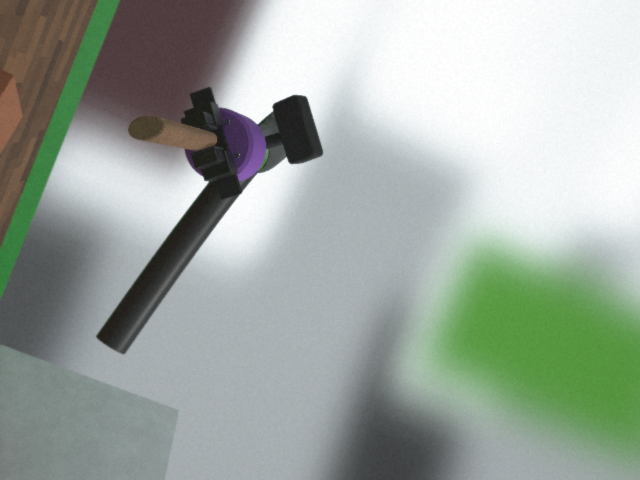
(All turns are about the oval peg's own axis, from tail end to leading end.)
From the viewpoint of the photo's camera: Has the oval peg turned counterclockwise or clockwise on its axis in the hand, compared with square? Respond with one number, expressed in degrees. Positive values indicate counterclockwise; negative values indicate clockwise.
-8
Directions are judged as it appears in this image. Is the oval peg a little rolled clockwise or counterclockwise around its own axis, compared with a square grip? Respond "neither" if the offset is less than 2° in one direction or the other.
clockwise
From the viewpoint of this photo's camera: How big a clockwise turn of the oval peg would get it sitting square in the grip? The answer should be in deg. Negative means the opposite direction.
-8
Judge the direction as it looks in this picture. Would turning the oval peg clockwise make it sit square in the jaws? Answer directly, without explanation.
no
